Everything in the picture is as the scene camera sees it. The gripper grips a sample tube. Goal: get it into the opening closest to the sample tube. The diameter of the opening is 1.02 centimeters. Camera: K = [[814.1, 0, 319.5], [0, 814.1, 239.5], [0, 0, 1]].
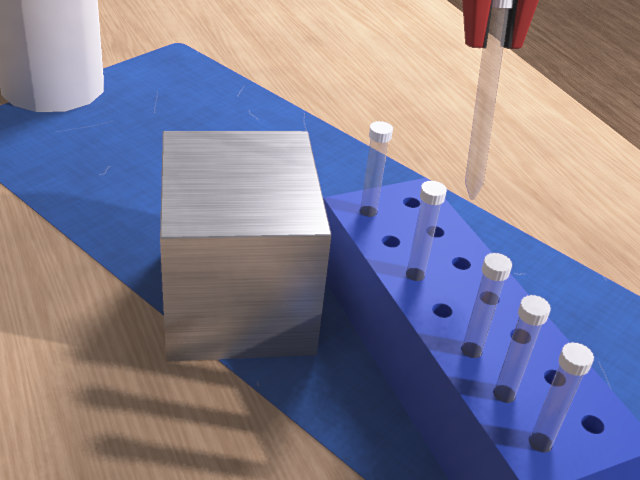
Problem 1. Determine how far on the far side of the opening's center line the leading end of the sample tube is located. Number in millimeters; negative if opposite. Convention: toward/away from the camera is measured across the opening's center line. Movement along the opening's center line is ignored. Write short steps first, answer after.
Leading end at (472, 199), opening at (461, 263)
Gap along the axis ≈ 38.6 mm
Pushed straight in, it lands at (457, 257)
Its miss has a component of 5.1 px to the far side
Scale that way ≈ 1.19 px/mm
Offset = 5.1 / 1.19 = 4.3 mm
So: 4.3
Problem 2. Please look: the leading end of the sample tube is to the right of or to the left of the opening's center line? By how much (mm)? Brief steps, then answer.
Leading end at (472, 199), opening at (461, 263)
Gap along the axis ≈ 38.6 mm
Pushed straight in, it lands at (457, 257)
Its miss has a component of 5.4 px left
Scale that way ≈ 1.92 px/mm
Offset = 5.4 / 1.92 = 2.8 mm
So: 2.8 mm left
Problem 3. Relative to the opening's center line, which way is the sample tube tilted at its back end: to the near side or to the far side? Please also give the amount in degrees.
17° to the far side
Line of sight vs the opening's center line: 51°
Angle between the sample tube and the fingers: 0°
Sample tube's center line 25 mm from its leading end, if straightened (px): (482, 157)
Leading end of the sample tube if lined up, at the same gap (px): (476, 205)
